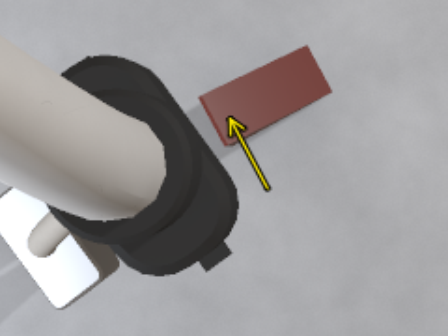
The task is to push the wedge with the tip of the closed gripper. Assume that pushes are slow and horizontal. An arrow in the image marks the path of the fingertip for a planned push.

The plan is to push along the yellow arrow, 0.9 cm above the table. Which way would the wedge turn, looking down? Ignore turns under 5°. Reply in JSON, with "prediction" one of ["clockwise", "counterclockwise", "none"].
{"prediction": "clockwise"}
